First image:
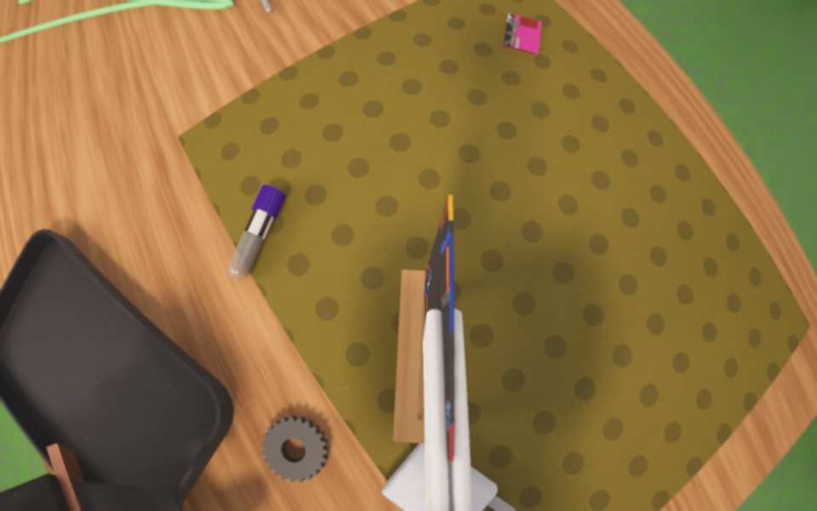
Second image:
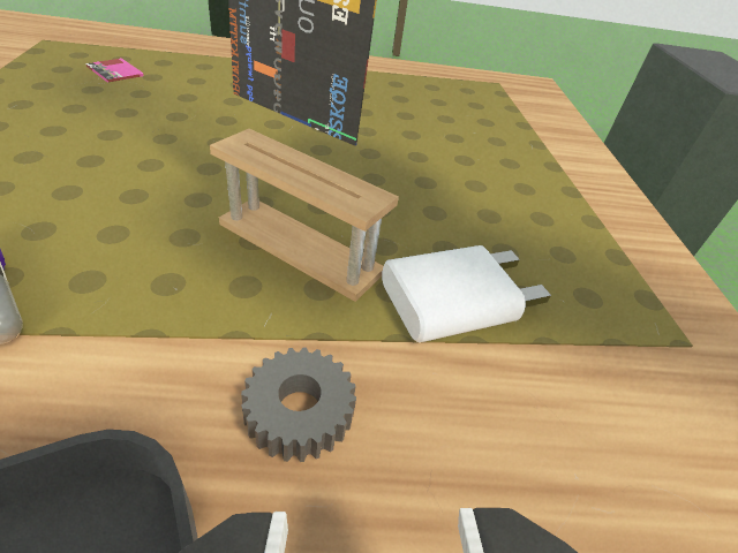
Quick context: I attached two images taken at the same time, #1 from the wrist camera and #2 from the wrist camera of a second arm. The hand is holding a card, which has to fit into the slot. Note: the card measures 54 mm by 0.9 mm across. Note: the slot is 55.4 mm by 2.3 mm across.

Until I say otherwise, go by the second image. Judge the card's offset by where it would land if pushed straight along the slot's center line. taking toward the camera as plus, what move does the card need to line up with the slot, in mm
+2 mm
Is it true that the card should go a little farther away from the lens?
No
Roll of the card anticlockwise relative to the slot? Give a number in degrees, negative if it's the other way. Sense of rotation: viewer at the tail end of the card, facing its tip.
2
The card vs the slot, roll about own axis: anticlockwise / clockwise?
Anticlockwise
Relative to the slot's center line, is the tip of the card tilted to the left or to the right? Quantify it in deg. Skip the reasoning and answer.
Left, 2 deg
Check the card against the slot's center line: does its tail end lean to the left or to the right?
Right
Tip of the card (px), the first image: (425, 342)
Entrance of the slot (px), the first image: (423, 354)
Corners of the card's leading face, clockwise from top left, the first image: (424, 276), (427, 276), (426, 408), (424, 408)
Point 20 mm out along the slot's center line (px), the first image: (425, 352)
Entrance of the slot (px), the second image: (299, 168)
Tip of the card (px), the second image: (292, 118)
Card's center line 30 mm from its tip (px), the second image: (295, 26)
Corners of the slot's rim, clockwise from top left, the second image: (244, 144), (248, 142), (361, 195), (357, 198)
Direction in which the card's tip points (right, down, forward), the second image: [-0.15, 0.73, 0.67]
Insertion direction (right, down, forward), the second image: [-0.11, 0.73, 0.67]
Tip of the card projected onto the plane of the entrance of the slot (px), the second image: (291, 165)
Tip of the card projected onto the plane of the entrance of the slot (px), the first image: (423, 345)
